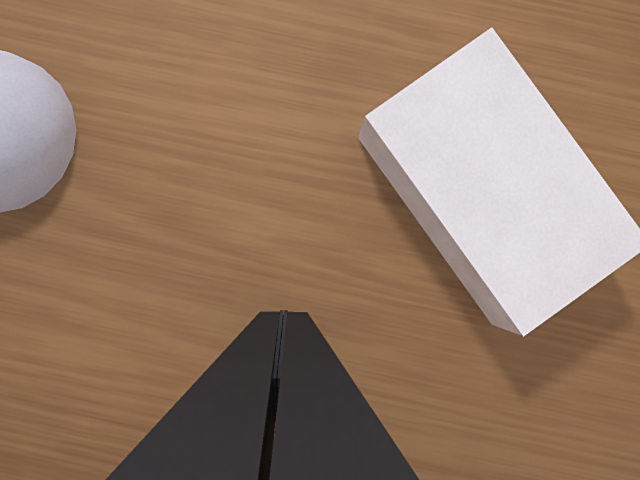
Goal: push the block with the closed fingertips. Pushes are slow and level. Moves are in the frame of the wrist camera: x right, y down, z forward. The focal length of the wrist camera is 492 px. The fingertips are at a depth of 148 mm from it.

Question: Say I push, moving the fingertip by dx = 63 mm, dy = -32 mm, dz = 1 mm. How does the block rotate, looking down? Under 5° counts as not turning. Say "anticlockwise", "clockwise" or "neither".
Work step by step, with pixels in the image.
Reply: The push goes from (284, 330) to (490, 225).
In the image, it goes mostly right.
The center of mass is at (491, 186). Projected to the push's height, it's at (483, 189).
The push's line passes below the center of mass.
Pushing right, below the center of mass, turns it counterclockwise.
Answer: anticlockwise
